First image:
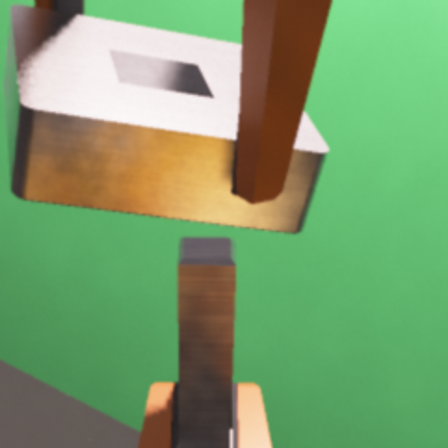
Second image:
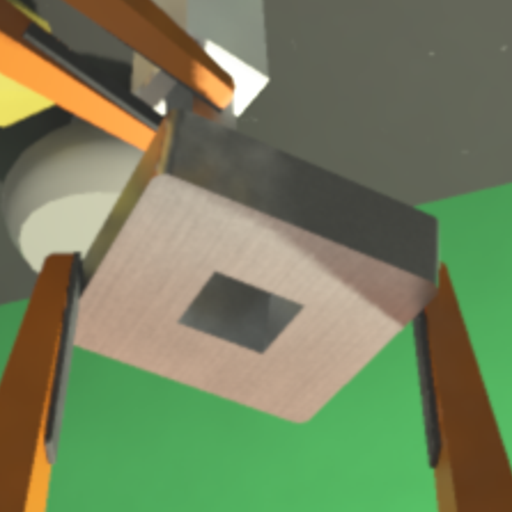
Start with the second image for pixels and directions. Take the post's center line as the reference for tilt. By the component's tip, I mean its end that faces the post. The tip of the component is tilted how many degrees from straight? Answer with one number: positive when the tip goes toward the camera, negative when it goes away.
+8.8°

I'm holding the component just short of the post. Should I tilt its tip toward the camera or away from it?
Away from the camera.

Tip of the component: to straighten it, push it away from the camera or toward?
Away

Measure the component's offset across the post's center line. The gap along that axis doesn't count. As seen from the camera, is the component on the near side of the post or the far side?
near

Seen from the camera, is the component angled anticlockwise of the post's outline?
Yes

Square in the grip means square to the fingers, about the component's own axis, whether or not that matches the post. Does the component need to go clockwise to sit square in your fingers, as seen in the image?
No

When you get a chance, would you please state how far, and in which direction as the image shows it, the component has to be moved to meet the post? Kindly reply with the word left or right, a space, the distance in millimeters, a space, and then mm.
left 6.5 mm

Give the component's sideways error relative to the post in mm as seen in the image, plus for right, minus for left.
+6.5 mm

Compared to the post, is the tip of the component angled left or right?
Right.

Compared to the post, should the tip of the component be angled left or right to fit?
Left.

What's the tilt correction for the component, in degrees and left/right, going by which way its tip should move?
8.4° left
